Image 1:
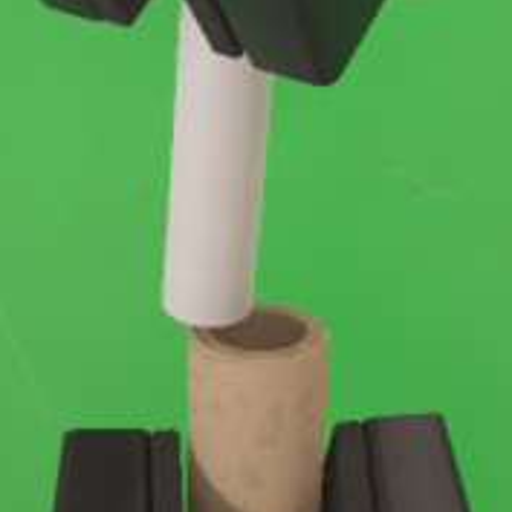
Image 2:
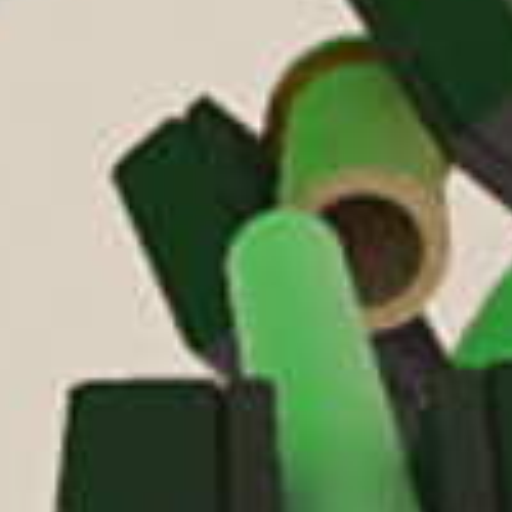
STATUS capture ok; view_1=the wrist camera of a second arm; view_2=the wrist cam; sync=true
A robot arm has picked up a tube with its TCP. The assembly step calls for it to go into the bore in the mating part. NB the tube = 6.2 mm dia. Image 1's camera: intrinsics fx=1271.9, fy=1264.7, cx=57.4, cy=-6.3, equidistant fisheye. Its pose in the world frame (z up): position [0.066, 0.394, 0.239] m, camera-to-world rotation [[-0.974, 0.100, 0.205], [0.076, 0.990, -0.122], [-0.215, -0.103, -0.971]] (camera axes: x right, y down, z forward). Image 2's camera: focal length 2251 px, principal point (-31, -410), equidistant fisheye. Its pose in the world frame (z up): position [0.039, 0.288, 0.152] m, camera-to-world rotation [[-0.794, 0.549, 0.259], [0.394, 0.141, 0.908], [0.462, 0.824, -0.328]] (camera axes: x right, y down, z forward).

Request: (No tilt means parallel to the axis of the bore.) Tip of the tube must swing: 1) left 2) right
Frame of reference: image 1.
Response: 2
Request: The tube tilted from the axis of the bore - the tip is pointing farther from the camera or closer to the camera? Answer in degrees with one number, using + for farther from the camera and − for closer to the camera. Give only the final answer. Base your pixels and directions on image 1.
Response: 5
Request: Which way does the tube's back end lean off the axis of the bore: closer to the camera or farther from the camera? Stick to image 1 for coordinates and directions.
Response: Closer
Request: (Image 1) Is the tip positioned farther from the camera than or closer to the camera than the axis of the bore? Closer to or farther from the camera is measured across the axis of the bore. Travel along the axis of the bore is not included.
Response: Farther
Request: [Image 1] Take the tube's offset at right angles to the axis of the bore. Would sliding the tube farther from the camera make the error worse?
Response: Yes
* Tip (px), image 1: (206, 304)
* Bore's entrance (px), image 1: (258, 329)
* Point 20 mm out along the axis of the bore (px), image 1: (261, 46)
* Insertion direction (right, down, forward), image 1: [0.03, 0.98, 0.18]
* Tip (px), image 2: (285, 263)
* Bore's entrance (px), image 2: (362, 251)
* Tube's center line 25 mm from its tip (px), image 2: (332, 469)
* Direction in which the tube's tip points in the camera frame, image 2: [0.05, -0.08, 1.00]
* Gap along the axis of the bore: 0.09 cm
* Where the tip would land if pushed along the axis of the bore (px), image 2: (285, 257)
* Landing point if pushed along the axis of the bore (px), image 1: (206, 316)
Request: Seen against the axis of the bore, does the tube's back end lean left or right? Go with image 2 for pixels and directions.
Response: Right
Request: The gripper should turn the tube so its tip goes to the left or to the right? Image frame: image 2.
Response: So the tip goes to the right.
